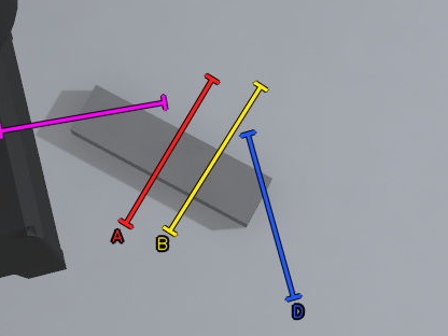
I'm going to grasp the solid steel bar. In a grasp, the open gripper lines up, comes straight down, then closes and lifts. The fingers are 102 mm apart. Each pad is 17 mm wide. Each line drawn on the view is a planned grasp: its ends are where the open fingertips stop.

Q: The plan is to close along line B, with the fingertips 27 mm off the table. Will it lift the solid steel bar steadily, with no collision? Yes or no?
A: No
